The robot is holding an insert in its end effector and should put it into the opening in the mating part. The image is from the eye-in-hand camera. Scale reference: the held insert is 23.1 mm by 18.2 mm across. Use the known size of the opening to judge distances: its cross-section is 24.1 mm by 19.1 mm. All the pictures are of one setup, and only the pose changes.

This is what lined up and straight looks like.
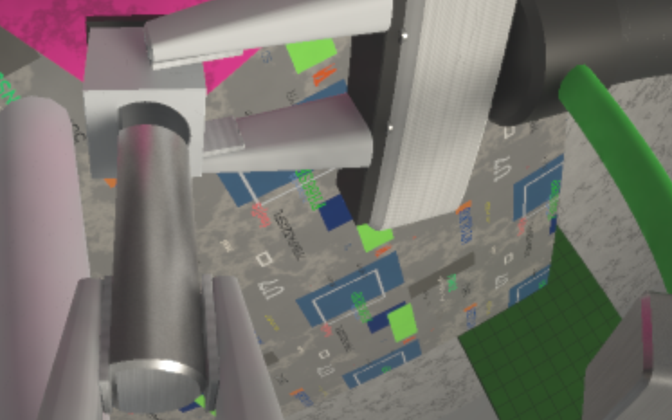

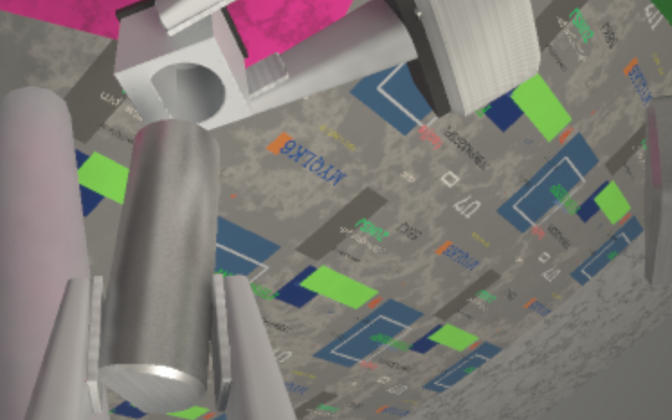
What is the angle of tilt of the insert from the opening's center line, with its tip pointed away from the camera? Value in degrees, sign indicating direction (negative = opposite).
-1.8
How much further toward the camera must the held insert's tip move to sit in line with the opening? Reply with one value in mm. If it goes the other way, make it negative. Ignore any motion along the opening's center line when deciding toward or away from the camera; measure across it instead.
-5.7
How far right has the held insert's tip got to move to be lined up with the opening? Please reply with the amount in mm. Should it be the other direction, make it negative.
+2.7

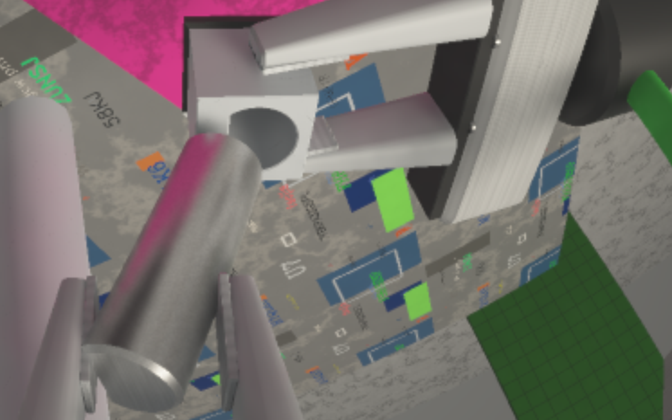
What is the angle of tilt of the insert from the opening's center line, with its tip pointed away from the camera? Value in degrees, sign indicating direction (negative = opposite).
+8.5
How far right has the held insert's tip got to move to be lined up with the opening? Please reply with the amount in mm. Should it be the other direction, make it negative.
+9.7

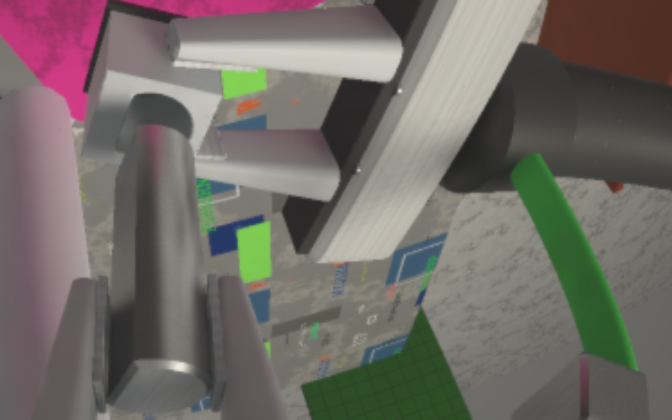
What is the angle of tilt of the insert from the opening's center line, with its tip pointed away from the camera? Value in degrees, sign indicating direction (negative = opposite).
0.0
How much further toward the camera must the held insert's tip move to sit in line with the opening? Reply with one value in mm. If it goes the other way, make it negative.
-0.4
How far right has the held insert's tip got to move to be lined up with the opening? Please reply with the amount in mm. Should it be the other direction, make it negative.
-0.1

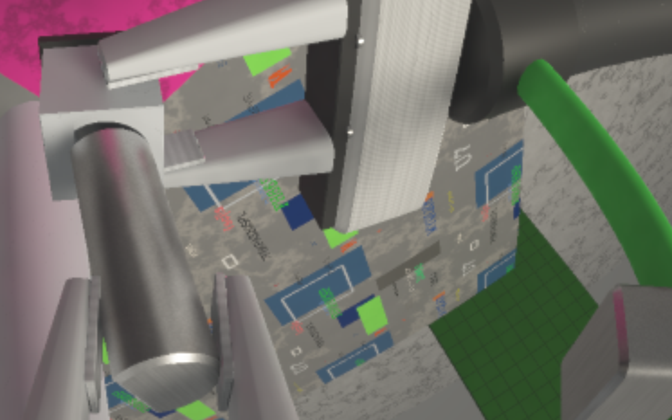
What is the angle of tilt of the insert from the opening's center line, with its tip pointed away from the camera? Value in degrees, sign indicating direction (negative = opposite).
+0.6
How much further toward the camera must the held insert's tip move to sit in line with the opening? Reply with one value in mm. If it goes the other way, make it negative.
-2.0
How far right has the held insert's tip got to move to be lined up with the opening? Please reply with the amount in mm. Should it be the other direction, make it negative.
-0.9

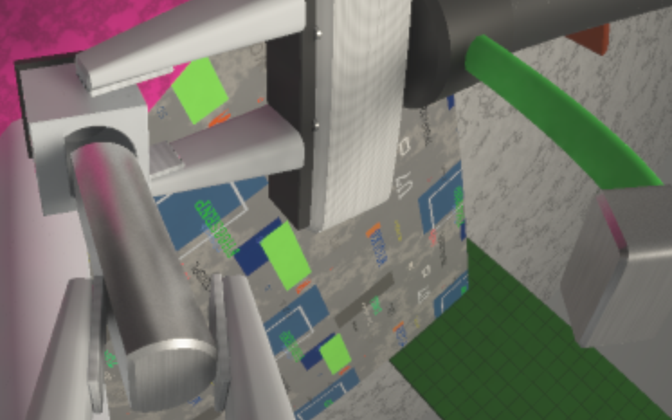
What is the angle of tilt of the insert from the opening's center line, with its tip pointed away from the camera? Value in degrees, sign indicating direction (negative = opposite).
0.0
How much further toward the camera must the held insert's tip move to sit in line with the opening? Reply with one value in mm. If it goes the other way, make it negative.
-0.4

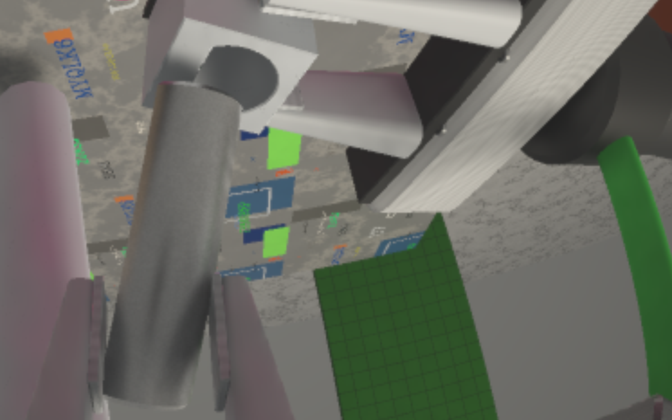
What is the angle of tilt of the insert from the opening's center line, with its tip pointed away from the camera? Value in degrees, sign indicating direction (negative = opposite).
-22.7
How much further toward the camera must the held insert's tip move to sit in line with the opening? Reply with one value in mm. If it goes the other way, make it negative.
-1.2
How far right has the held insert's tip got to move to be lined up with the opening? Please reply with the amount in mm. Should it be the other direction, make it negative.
+7.8

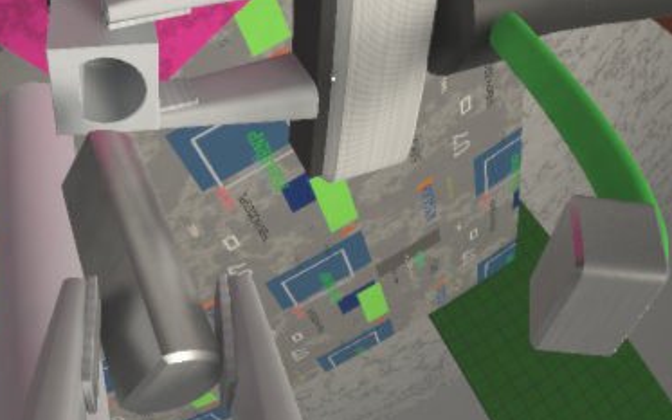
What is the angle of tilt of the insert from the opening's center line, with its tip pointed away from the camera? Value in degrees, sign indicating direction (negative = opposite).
+0.8
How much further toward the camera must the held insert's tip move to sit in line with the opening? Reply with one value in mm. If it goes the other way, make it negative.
+1.5
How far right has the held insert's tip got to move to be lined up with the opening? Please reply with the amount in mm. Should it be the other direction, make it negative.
+3.2
